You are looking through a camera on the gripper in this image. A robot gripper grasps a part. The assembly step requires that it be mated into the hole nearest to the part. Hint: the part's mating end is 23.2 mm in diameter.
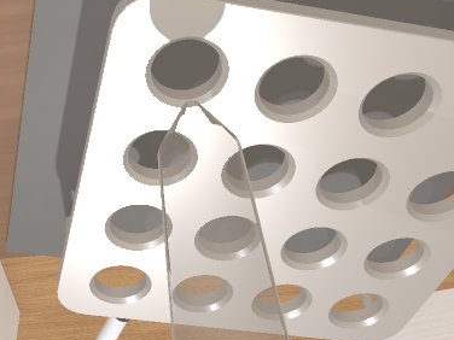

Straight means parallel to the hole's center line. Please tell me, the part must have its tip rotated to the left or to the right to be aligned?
To the left.
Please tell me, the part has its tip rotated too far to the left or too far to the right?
Too far to the right.
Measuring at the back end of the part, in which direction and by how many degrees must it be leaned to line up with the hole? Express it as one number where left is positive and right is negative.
-1.8°
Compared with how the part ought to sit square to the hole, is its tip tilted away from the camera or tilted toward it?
Toward it
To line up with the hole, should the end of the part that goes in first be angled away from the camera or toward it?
away
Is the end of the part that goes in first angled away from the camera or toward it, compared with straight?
toward
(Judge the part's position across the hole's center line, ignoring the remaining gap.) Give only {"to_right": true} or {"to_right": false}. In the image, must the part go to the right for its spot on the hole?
{"to_right": true}
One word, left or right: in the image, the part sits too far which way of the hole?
left
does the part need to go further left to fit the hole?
no
